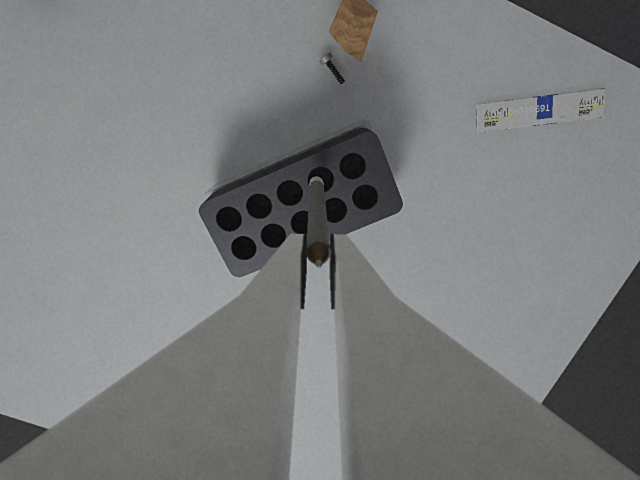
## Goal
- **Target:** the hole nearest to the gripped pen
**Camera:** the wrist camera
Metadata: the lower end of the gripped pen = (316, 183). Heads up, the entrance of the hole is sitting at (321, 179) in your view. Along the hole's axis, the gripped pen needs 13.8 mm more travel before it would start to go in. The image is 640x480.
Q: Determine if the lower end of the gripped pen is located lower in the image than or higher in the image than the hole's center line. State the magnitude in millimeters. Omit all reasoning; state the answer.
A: higher, 1 mm

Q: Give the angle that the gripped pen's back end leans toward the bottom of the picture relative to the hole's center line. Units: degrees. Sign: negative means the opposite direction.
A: 0
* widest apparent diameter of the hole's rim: 25 px
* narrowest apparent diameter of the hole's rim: 25 px
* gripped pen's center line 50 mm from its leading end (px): (317, 204)
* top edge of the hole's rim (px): (321, 167)
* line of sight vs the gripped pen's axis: 11°
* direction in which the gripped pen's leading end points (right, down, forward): [-0.01, -0.31, 0.95]
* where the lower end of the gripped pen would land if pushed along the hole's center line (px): (316, 178)
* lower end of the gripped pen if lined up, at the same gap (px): (321, 184)
